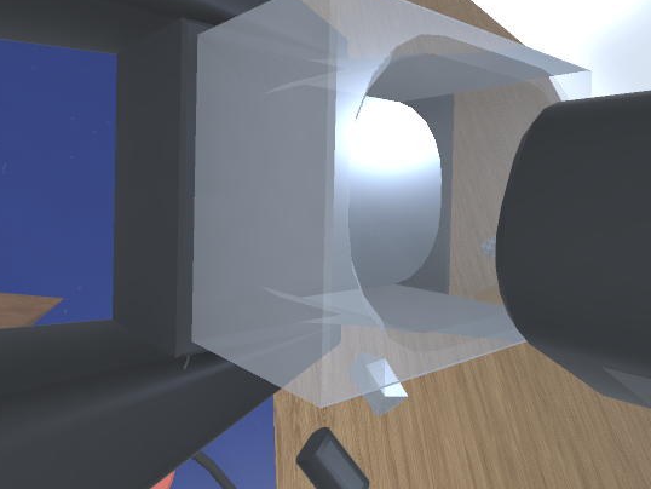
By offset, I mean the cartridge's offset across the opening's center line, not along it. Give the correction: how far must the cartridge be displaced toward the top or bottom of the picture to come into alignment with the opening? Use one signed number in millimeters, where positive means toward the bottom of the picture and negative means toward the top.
-5.4 mm
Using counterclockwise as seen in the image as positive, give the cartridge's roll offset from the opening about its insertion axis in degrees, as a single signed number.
-26.1
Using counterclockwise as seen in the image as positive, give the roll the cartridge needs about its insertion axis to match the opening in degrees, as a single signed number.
26.1
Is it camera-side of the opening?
No.
